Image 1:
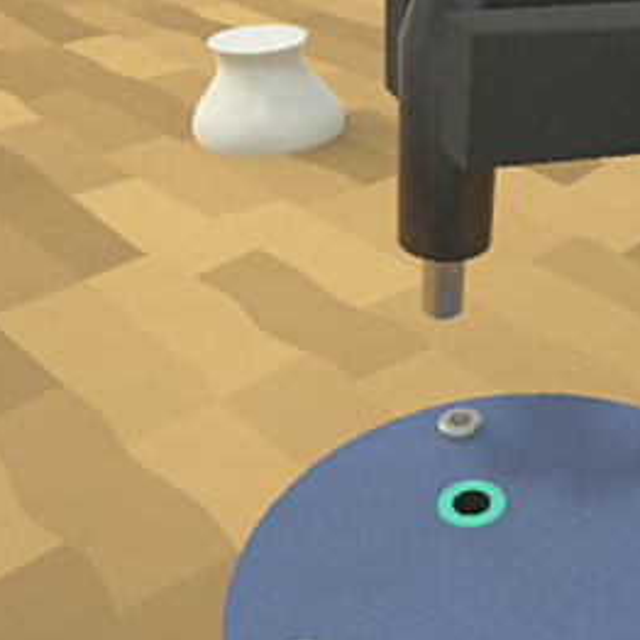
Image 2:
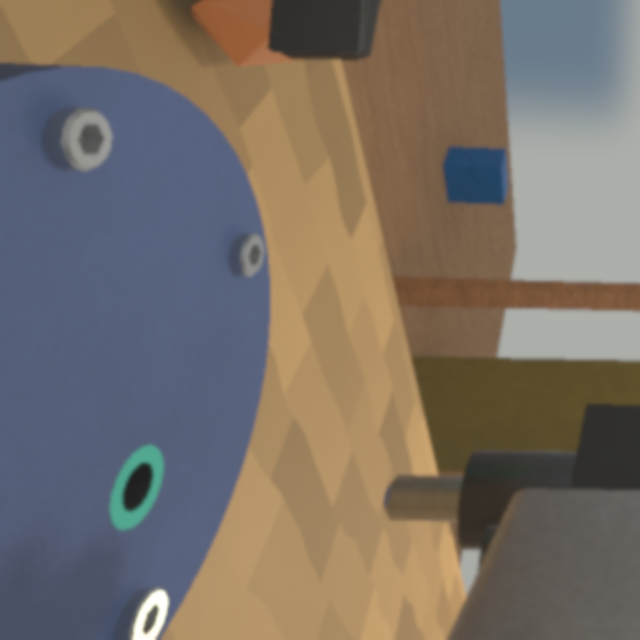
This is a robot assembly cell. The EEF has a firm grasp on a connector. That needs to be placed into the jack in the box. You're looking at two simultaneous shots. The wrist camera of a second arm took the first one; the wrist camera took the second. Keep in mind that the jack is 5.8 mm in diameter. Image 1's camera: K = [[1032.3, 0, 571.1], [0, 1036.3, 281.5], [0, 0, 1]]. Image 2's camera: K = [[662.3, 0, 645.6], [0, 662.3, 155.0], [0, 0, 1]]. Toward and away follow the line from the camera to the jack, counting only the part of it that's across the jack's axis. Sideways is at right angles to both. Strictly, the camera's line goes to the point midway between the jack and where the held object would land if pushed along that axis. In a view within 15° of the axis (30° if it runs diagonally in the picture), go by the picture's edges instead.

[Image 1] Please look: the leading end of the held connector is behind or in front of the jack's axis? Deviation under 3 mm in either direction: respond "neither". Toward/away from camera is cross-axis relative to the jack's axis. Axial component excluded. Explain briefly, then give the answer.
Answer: Image 1: leading end at (442, 312), jack at (471, 503)
Image 2: leading end at (389, 497), jack at (137, 486)
Let g be the gap along the axis, d the offset away from image 1's camera, and s the offset to the right in image 1
s ≈ -2.2 mm
In image 1 it looks 24.7 mm out along the axis: 0.75 g + 0.66 d + 0.01 s = 24.7
In image 2 it looks 1.1 mm across the axis (down is positive): 0.9 d + 0.43 s = 1.1
Solving: g = 31.0 mm, d = 2.3 mm
Answer: neither

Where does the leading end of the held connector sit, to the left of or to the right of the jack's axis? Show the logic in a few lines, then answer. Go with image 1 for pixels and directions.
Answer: Leading end at (442, 312), jack at (471, 503)
Gap along the axis ≈ 31.0 mm
Pushed straight in, it lands at (455, 494)
Its miss has a component of 15.3 px to the left
Scale that way ≈ 6.93 px/mm
Offset = 15.3 / 6.93 = 2.2 mm
Answer: Left

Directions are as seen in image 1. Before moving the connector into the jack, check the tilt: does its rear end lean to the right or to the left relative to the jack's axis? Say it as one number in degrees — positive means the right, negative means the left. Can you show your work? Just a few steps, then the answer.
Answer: Leading end at (442, 312)
20 mm back along its center line: (446, 173)
If it were straight, that would be at (431, 171)
The difference has a component of 15.1 px to the right
At about 8.29 px/mm, that's 15.1 / 8.29 = 1.8 mm
Its rear end leans asin(1.8 / 20) = 5° that way, so its leading end points to the left
Answer: 5

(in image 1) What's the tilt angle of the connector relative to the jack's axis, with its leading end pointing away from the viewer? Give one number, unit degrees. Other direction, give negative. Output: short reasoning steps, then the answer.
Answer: Leading end at (442, 312)
20 mm back along its center line: (446, 173)
If it were straight, that would be at (431, 171)
The difference has a component of 2.0 px toward the viewer
At about 3.33 px/mm, that's 2.0 / 3.33 = 0.6 mm
Its rear end leans asin(0.6 / 20) = 2° that way, so its leading end points away from the viewer
Answer: 2

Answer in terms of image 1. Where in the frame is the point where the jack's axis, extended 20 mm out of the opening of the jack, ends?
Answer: (464, 389)

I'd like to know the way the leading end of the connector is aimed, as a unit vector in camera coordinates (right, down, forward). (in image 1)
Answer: [-0.09, 0.85, 0.51]

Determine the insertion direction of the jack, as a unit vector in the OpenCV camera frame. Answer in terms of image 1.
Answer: [0.00, 0.87, 0.50]

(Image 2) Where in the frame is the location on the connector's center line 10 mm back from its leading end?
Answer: (463, 498)

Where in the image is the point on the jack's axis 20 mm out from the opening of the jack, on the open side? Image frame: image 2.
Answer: (298, 487)

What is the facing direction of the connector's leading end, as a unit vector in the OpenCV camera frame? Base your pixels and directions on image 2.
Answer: [-1.00, -0.01, 0.03]

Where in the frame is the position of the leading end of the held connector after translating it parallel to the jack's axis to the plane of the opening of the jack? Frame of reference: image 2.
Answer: (148, 496)
